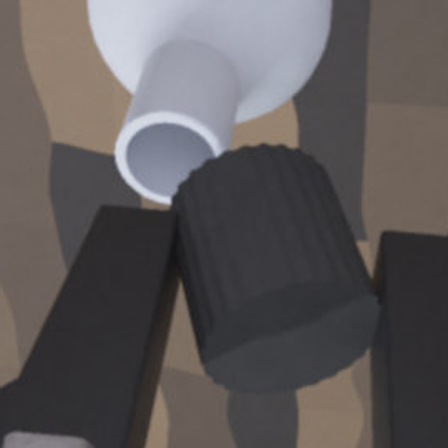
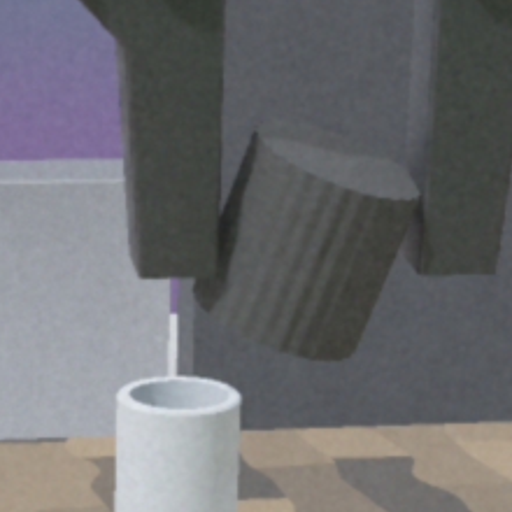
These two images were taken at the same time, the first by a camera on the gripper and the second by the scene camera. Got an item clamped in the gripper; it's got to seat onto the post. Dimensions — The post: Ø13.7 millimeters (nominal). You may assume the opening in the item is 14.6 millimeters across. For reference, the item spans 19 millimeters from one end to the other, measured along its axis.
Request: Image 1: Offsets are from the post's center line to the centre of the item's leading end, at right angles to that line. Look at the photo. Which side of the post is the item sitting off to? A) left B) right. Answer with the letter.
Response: B
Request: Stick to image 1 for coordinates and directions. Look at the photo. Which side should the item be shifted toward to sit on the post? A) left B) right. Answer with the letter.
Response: A
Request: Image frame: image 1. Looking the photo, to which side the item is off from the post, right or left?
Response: Right
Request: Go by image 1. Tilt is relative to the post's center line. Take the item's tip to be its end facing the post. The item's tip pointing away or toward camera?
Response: toward
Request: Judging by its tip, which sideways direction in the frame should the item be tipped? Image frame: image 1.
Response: Right
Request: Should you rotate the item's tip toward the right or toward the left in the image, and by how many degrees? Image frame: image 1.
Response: Toward the right, 19°
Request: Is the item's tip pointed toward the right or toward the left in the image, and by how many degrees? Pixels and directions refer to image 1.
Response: Toward the left, 19°
